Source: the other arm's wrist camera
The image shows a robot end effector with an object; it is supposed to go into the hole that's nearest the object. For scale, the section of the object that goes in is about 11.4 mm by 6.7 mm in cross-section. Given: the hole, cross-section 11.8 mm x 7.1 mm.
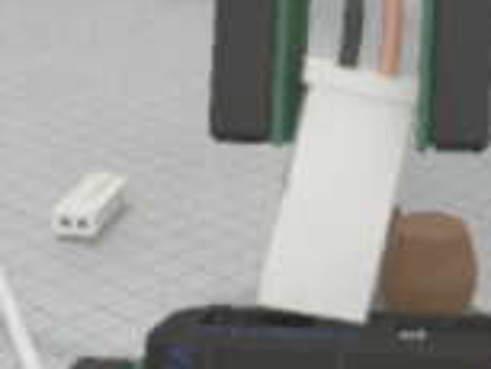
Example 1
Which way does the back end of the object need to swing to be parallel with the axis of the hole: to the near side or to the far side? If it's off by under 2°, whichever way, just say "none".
Far side

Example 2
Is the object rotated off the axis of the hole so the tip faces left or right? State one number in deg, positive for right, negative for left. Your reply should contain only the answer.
-10.3

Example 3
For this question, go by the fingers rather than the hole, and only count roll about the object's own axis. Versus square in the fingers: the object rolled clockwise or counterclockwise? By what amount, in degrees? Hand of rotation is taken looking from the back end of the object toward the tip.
Counterclockwise, 11.1°

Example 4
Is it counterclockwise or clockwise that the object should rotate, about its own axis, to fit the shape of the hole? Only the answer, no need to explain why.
Clockwise

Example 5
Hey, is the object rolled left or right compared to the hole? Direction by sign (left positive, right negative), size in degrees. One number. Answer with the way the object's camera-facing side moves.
-11.5
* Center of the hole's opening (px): (261, 319)
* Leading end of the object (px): (310, 307)
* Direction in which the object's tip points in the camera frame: [-0.23, 0.97, 0.01]
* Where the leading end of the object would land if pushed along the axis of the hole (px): (309, 319)
